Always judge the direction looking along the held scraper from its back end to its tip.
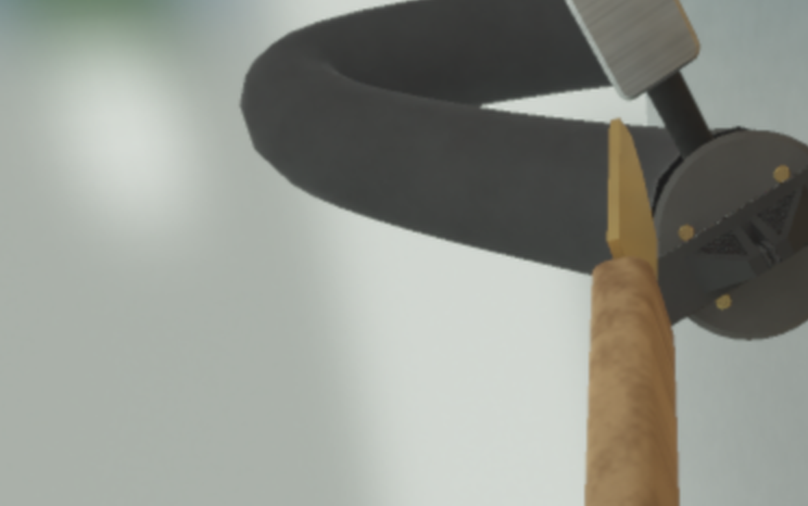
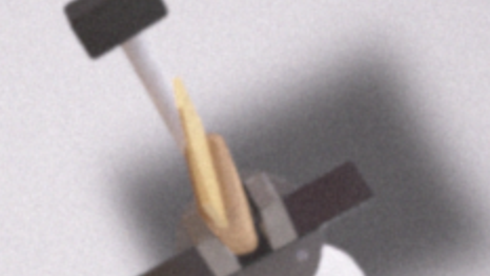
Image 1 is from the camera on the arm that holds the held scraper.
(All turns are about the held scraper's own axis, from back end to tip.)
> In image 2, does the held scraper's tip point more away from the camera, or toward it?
Toward

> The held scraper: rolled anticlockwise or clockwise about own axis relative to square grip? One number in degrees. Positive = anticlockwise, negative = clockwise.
15.2

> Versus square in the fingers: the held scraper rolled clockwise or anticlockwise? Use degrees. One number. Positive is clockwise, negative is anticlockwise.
-15.2
